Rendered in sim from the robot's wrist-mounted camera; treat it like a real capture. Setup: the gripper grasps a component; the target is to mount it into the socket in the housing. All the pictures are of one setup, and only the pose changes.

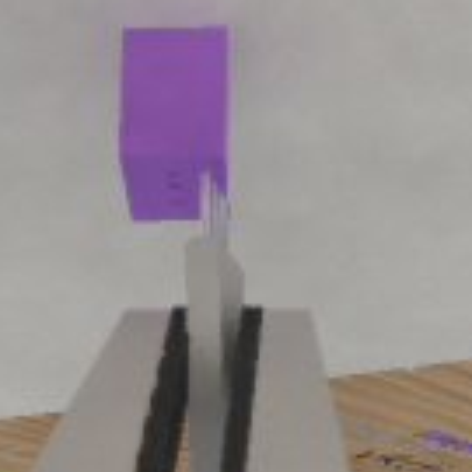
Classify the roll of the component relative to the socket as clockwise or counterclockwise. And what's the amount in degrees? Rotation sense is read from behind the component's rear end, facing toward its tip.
counterclockwise, 13.4°
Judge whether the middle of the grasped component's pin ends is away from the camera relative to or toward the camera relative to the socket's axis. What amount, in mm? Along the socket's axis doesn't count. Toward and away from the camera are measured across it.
toward, 1 mm
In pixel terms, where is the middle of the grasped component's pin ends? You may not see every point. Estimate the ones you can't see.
x=214, y=186
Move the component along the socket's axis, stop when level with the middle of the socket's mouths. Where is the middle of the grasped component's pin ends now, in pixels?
x=214, y=185
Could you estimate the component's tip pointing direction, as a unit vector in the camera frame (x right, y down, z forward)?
[-0.05, -0.95, 0.31]

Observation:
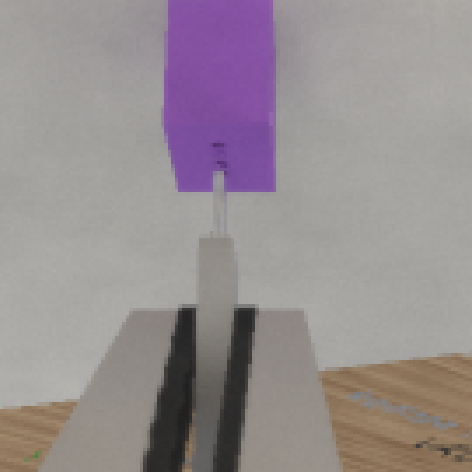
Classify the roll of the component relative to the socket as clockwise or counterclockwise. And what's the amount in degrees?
0.0°
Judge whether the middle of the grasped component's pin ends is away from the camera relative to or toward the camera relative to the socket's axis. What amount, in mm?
0 mm
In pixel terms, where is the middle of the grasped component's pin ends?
x=221, y=186
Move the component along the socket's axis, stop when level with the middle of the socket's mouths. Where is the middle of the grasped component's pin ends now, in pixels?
x=221, y=159
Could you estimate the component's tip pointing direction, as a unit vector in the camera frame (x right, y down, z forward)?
[0.00, -0.95, 0.31]

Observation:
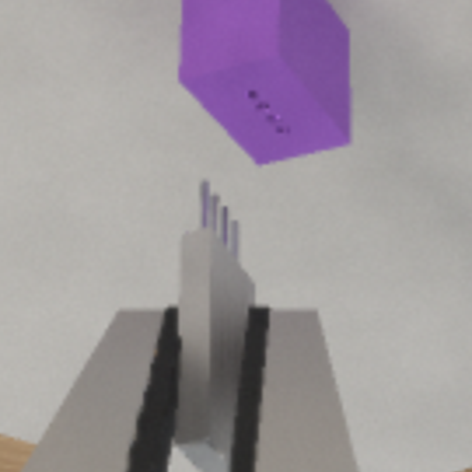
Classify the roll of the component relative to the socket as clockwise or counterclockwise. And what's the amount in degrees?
clockwise, 1.1°
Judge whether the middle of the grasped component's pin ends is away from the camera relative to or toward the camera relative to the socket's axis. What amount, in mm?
away, 14 mm
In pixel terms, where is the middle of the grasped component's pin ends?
x=219, y=202
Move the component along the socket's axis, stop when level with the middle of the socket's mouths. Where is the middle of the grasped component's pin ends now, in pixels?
x=220, y=180
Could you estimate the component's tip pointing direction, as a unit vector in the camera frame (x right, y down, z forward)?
[-0.03, -0.81, 0.59]

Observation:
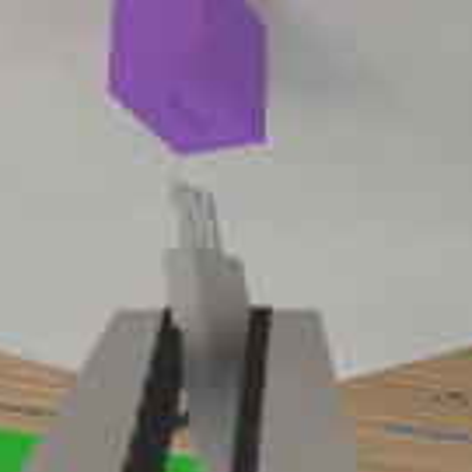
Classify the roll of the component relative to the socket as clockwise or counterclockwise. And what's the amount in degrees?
counterclockwise, 5.9°
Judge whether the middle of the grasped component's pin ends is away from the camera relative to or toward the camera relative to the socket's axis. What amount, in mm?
toward, 5 mm
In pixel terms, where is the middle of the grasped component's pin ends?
x=190, y=186
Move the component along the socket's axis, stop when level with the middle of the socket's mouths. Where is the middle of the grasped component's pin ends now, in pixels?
x=193, y=99
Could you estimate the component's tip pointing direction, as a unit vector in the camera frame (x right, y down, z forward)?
[-0.18, -0.96, 0.21]

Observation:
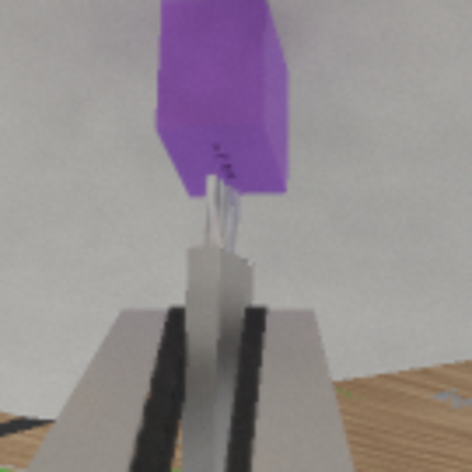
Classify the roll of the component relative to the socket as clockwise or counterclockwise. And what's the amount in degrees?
counterclockwise, 8.7°
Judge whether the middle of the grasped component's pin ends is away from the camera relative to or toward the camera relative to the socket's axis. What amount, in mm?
0 mm
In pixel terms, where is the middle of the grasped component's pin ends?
x=223, y=183
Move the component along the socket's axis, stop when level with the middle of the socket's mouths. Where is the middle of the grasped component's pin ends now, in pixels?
x=224, y=162
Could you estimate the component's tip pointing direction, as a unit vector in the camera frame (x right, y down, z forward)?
[0.02, -0.99, 0.14]

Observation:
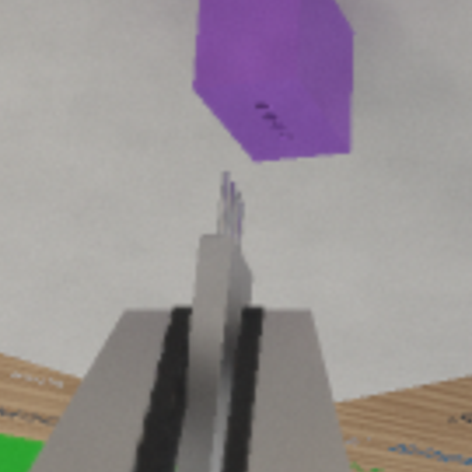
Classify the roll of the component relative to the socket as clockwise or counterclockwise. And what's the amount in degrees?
clockwise, 8.7°
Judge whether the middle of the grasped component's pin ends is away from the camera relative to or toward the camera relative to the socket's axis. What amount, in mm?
away, 8 mm
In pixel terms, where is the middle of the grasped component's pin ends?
x=234, y=187
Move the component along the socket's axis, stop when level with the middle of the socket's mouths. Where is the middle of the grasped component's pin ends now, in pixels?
x=236, y=150
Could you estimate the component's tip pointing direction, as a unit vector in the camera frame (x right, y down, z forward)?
[0.07, -0.94, 0.33]

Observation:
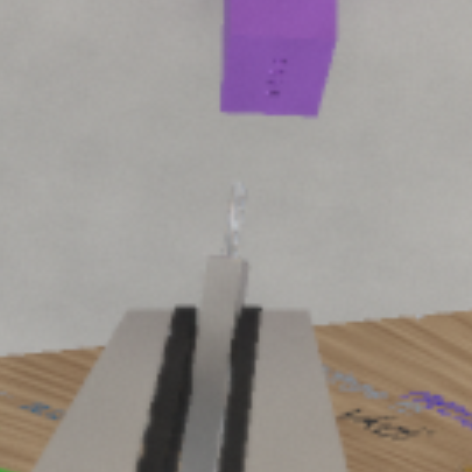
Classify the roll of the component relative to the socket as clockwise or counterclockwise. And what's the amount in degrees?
counterclockwise, 6.6°
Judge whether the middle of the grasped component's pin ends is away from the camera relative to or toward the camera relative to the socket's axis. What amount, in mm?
toward, 1 mm
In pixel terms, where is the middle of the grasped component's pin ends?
x=239, y=184
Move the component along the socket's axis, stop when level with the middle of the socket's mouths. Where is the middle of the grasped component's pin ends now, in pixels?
x=242, y=73
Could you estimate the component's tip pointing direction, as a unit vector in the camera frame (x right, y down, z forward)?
[0.13, -0.99, 0.00]

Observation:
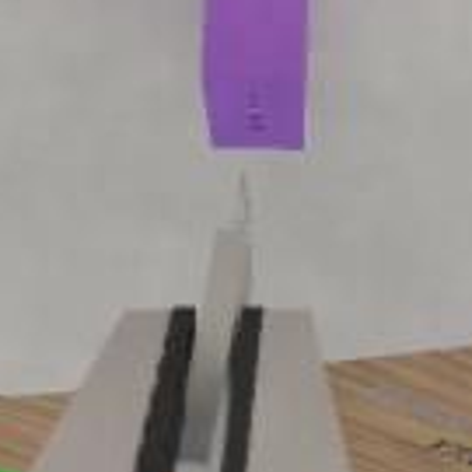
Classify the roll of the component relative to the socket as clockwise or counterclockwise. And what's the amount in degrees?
0.0°
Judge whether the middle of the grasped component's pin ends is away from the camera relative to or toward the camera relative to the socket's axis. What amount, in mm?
toward, 2 mm
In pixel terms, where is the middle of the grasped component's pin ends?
x=247, y=194
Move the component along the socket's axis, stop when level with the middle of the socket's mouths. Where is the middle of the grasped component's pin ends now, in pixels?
x=251, y=104
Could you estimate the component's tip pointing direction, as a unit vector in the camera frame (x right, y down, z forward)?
[0.13, -0.88, 0.46]
